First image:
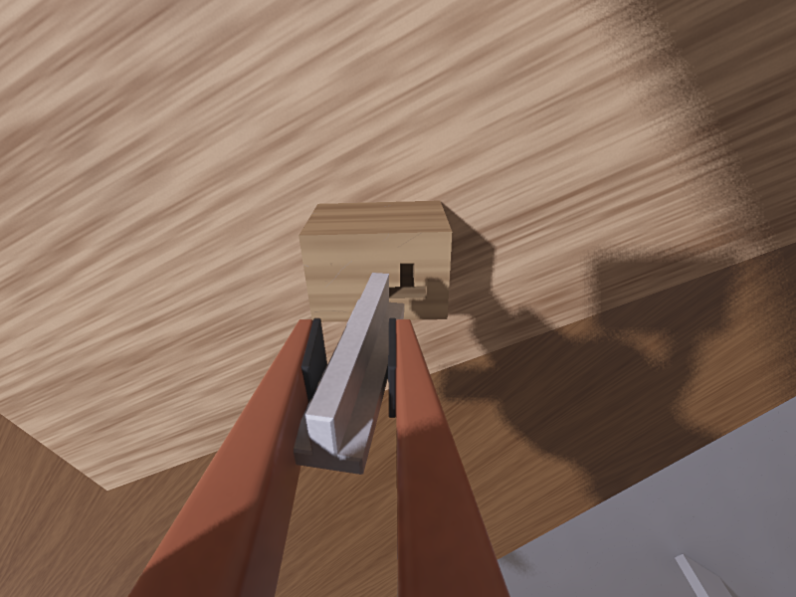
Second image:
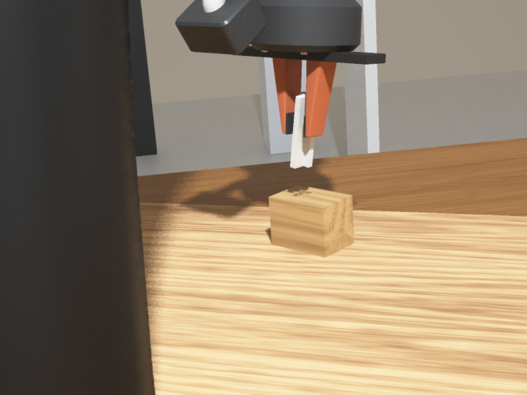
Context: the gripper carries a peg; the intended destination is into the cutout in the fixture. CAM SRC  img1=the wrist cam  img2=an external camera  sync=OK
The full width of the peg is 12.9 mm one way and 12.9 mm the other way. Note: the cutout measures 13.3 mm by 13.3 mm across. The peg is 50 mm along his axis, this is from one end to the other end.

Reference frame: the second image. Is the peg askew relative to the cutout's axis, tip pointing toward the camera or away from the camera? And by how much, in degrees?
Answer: away, 5.6°
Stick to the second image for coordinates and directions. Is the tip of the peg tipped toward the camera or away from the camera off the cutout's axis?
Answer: away
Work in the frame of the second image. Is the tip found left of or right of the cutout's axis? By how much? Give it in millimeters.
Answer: right, 0.5 mm
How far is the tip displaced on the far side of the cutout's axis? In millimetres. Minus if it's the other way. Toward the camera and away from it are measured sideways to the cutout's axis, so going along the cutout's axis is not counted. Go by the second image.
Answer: -11.4
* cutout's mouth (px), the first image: (407, 281)
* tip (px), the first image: (381, 293)
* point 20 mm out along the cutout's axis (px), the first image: (409, 312)
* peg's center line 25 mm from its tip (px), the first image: (359, 349)
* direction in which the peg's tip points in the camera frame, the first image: [0.16, -0.51, 0.84]
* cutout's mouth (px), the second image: (299, 193)
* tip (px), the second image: (298, 166)
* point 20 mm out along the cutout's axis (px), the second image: (298, 166)
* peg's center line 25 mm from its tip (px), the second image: (301, 131)
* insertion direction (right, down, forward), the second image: [0.07, 0.95, 0.30]
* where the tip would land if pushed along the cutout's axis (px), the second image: (300, 198)
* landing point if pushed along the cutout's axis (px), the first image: (383, 258)
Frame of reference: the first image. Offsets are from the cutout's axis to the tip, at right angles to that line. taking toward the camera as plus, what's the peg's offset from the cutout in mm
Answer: +8.2 mm
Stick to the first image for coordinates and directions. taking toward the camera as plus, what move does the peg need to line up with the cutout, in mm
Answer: -8.2 mm
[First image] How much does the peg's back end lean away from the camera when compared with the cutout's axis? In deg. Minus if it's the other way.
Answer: 0.8
